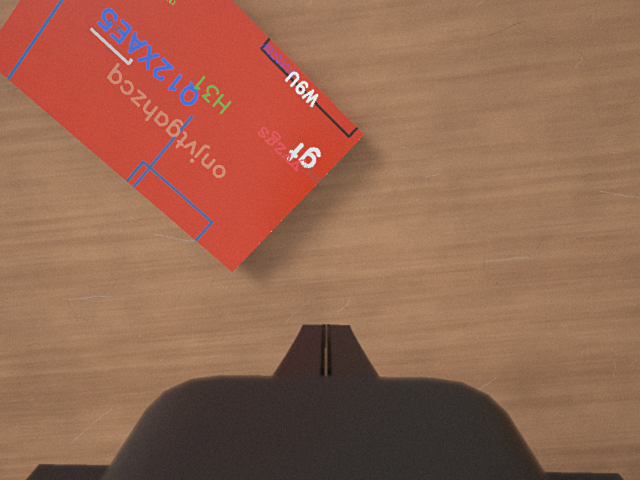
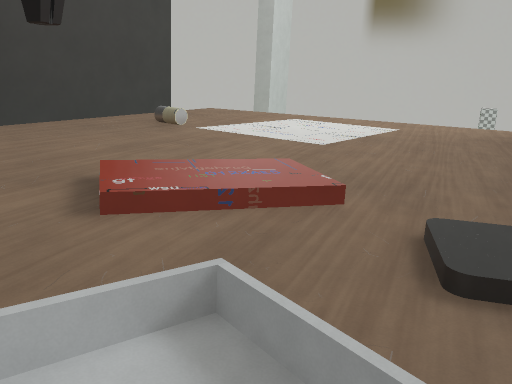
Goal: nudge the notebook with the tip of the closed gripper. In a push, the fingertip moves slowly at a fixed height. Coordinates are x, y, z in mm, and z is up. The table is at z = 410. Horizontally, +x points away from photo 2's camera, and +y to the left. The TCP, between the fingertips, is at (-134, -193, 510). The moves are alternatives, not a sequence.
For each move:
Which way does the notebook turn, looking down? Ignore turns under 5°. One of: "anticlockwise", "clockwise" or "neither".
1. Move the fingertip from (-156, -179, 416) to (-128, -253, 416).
neither
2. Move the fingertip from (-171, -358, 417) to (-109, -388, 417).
anticlockwise
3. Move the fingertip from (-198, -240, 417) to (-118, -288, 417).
clockwise
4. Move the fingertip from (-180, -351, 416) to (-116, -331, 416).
anticlockwise
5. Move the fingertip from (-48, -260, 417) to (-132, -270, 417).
anticlockwise
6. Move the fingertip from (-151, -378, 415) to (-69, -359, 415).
anticlockwise
